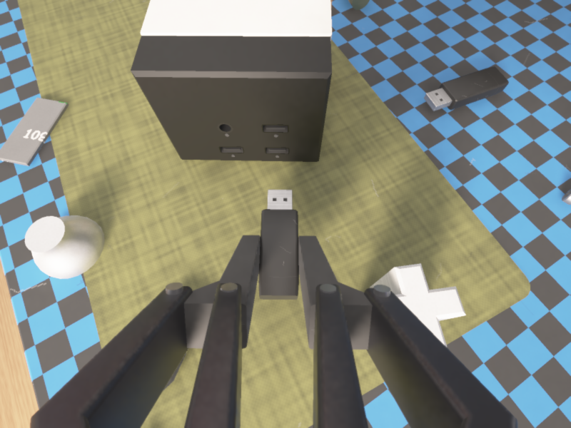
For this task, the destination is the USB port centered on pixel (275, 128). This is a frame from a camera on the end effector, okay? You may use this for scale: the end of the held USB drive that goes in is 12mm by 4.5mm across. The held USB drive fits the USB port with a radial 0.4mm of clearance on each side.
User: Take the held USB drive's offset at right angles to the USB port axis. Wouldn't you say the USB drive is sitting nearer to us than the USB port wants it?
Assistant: No

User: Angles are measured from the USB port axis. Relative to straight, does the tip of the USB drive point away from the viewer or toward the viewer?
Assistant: away

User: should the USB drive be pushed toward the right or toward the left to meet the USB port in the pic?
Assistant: toward the left

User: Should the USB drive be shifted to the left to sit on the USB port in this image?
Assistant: Yes
